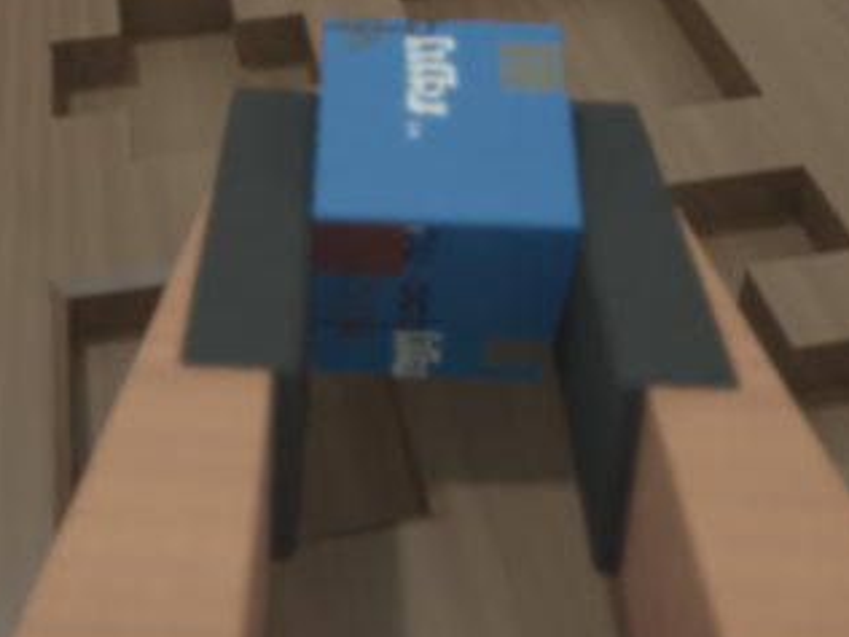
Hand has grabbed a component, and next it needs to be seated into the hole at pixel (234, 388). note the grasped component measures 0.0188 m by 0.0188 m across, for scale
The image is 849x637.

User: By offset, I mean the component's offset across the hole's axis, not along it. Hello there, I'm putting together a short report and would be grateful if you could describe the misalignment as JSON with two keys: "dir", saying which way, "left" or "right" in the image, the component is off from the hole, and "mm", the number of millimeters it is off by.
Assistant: {"dir": "right", "mm": 16.1}
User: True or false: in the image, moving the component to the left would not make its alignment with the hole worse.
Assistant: True
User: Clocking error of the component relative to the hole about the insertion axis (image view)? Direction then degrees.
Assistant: CW 13 deg
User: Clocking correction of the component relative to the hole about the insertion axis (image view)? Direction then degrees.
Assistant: CCW 13 deg
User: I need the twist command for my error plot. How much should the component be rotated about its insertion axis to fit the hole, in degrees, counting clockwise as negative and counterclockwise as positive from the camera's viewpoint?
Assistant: 13°
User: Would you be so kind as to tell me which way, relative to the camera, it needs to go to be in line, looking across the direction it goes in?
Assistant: Toward the camera
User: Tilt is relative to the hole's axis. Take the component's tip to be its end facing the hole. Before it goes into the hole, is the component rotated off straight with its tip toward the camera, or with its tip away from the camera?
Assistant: It's rotated with its tip away from the camera.
